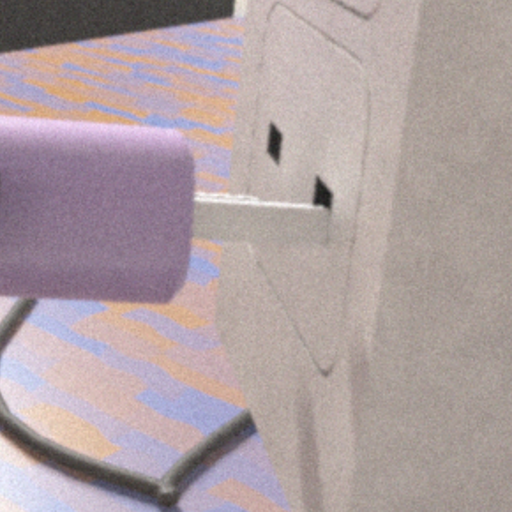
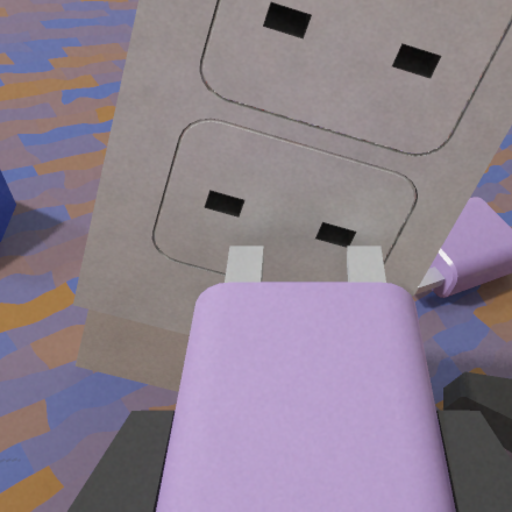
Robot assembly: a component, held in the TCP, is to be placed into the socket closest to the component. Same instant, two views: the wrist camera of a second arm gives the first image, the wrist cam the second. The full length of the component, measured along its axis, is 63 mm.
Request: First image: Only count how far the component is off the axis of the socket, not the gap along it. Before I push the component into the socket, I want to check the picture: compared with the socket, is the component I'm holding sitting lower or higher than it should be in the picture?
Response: lower
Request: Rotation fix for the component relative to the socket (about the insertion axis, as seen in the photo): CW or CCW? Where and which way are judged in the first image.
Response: CW
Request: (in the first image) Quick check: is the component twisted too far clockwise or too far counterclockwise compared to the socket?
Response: counterclockwise
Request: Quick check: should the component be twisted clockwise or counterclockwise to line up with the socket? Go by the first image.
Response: clockwise
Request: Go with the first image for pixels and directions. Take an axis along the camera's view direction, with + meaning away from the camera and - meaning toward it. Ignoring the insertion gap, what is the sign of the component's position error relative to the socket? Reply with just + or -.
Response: -
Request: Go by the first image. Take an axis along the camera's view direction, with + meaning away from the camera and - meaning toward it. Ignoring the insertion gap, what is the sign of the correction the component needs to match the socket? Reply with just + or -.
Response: +
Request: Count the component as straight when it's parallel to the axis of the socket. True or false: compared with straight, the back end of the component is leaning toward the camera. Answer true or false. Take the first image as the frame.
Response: true
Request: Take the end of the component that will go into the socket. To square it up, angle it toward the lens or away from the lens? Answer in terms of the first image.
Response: Toward the lens
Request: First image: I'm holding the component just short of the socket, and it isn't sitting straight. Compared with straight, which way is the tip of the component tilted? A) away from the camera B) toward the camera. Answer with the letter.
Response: A
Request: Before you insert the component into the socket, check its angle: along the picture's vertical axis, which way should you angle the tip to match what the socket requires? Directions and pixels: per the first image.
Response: Up
